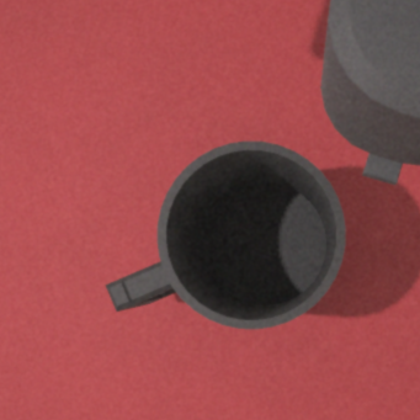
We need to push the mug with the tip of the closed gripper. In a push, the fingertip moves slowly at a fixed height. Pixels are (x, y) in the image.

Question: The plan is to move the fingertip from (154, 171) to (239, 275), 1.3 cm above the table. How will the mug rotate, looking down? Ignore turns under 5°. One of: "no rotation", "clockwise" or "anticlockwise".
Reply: anticlockwise
